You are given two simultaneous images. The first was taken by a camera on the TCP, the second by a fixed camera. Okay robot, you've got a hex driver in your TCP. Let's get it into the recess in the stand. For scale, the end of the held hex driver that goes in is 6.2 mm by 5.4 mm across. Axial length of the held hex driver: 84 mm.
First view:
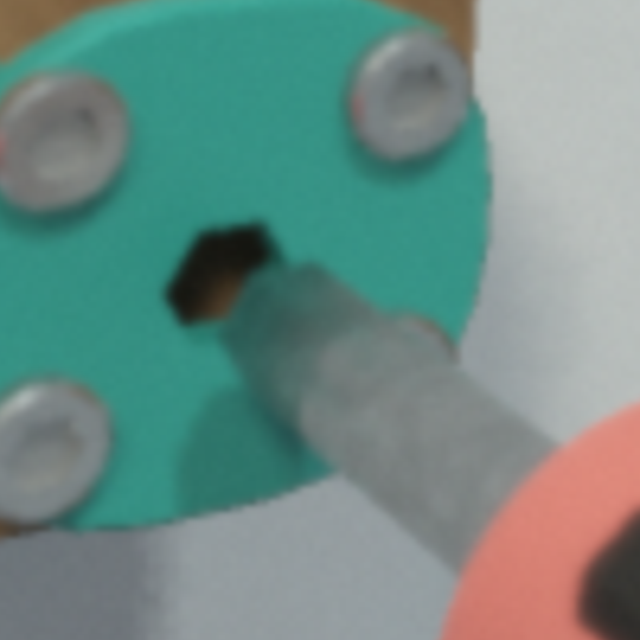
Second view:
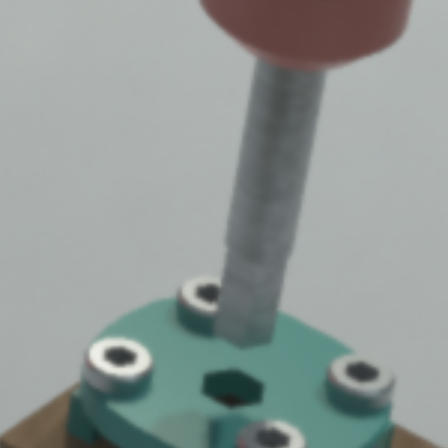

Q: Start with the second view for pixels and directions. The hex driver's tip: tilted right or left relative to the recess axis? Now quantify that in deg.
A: 0°
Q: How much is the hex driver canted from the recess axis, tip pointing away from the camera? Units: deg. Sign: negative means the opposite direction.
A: +4
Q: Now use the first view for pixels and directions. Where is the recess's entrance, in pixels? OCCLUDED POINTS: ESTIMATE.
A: (228, 282)
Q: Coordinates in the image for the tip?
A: (277, 319)
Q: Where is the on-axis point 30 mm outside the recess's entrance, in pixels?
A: (486, 482)
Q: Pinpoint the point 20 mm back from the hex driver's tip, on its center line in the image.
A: (466, 474)
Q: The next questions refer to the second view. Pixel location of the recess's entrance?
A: (232, 388)
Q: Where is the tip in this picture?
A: (243, 331)
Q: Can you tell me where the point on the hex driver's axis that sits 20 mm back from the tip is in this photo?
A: (275, 152)
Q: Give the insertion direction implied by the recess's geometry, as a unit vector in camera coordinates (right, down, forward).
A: [-0.13, 0.77, 0.62]
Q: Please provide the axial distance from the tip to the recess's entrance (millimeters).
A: 6.4
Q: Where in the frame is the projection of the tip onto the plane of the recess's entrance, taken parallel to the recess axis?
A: (233, 388)
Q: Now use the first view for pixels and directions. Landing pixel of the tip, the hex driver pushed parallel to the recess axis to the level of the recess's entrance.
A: (229, 282)
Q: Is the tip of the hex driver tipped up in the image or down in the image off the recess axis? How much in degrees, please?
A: 3° up
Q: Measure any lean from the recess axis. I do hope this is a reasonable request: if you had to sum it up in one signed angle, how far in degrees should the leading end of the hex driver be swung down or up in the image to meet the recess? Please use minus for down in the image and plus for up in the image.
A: -3°
